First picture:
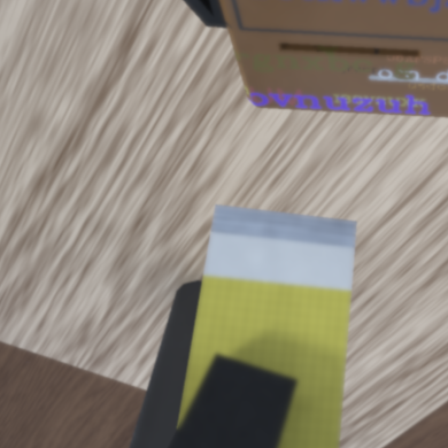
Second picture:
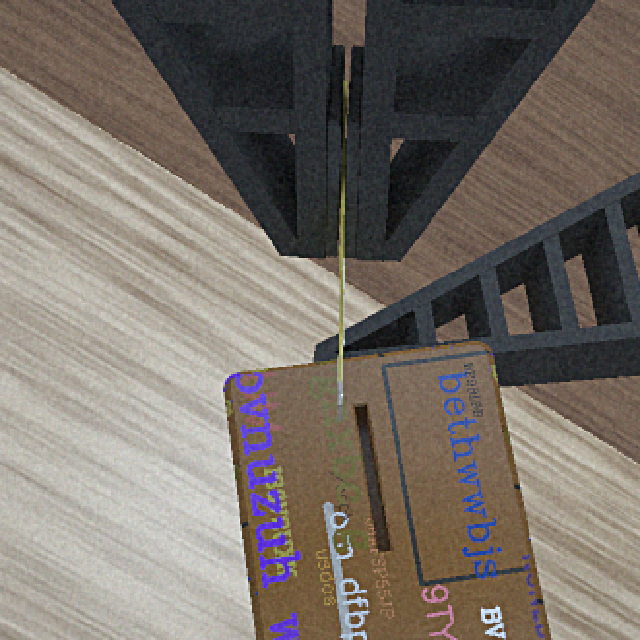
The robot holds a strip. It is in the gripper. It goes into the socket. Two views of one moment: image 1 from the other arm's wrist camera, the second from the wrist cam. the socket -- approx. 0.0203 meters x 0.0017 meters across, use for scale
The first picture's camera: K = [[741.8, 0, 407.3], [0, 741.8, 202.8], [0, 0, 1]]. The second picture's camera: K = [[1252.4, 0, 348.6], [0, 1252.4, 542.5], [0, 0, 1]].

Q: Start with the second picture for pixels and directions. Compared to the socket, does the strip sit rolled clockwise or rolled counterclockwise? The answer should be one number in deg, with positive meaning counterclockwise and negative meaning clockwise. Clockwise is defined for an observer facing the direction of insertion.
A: -9
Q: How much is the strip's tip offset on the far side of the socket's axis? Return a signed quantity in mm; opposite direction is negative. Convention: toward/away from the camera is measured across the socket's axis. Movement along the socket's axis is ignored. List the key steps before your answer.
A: The second picture: leading end at [341, 342], socket at [372, 476]
The first picture: leading end at [287, 213], socket at [349, 51]
Let g be the gap along the axis, d the offset away from the second picture's camera, and s the offset to the right in the second picture
s ≈ -4.4 mm
In the second picture it looks 14.7 mm out along the axis: 0.36 g + 0.93 d + 0.04 s = 14.7
In the first picture it looks 22.6 mm out along the axis: 0.8 g - 0.06 d - 0.6 s = 22.6
Solving: g = 25.4 mm, d = 6.2 mm
Answer: 6.2
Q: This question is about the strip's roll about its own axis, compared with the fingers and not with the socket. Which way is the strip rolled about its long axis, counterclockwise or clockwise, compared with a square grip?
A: counterclockwise
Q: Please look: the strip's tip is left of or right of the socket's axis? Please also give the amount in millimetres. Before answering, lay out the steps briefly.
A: Leading end at [341, 342], socket at [372, 476]
Gap along the axis ≈ 25.5 mm
Pushed straight in, it lands at [340, 431]
Its miss has a component of 33.9 px left
Scale that way ≈ 7.68 px/mm
Offset = 33.9 / 7.68 = 4.4 mm
Answer: left, 4.4 mm
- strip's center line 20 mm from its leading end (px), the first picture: [269, 358]
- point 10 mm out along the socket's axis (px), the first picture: [344, 108]
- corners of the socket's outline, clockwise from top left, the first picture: [280, 44], [418, 51], [418, 58], [281, 51]
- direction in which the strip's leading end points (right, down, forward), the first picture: [0.04, -0.90, 0.44]
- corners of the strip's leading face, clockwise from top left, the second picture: [341, 269], [345, 269], [342, 417], [338, 417]
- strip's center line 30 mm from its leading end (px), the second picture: [343, 185]
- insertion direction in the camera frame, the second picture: [-0.01, 0.31, 0.95]
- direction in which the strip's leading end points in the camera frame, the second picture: [-0.01, 0.31, 0.95]
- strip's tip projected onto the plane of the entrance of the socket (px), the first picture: [305, 61]
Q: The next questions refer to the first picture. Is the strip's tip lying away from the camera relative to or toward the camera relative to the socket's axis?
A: away
